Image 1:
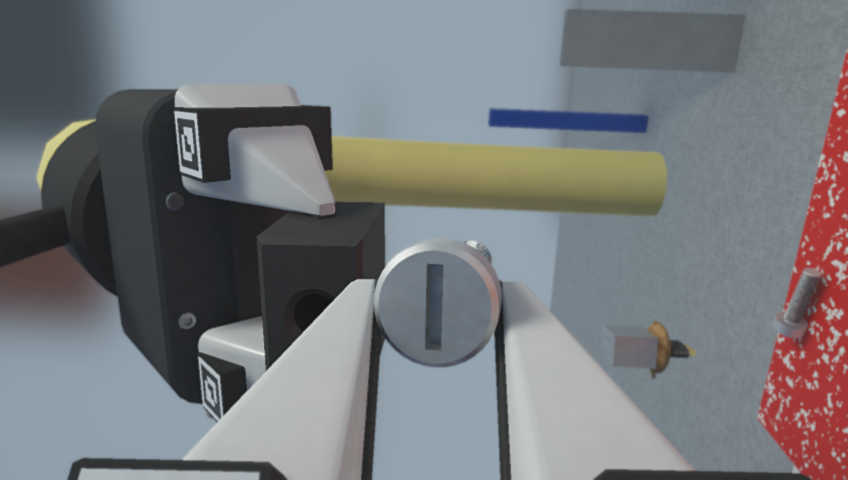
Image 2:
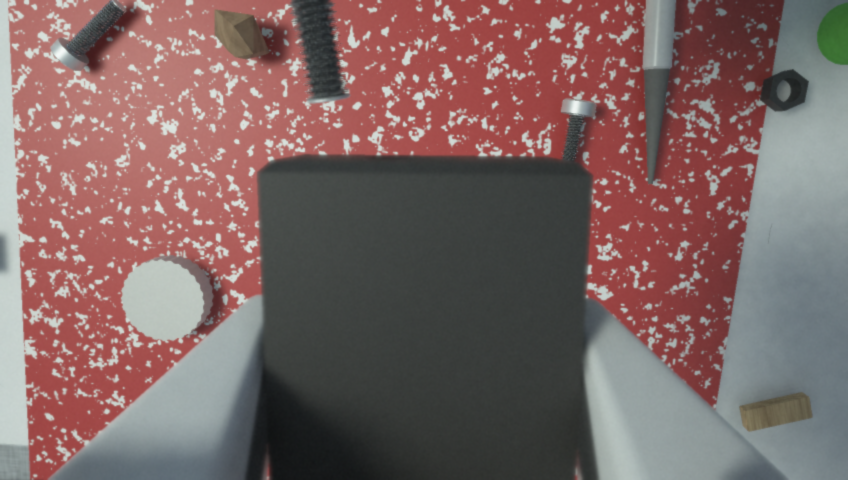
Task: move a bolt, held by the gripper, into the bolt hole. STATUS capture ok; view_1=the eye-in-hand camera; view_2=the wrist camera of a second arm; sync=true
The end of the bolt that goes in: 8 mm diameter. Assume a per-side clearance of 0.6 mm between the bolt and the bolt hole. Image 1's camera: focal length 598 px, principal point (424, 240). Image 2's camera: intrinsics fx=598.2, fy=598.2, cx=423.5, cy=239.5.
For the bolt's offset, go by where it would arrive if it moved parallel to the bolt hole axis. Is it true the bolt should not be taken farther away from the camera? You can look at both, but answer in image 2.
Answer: Yes
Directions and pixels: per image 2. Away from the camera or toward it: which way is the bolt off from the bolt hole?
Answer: away
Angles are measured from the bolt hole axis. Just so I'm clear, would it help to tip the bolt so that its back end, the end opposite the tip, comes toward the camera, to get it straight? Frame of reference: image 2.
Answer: No
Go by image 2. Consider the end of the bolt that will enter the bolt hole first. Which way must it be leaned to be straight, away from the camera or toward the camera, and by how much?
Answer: Toward the camera, 7°
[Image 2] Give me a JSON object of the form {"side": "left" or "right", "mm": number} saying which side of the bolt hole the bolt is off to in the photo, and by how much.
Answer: {"side": "left", "mm": 12.0}
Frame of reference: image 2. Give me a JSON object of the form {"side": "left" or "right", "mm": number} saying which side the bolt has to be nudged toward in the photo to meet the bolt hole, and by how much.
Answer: {"side": "right", "mm": 12.0}
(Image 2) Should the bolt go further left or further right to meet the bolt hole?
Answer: right
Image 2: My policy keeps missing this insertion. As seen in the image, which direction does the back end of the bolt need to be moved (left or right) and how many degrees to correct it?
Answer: Right, 9 degrees
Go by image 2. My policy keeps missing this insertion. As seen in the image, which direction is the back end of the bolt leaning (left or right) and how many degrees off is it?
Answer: Left, 9 degrees
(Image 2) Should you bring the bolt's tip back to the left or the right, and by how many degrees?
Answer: The left, 9°
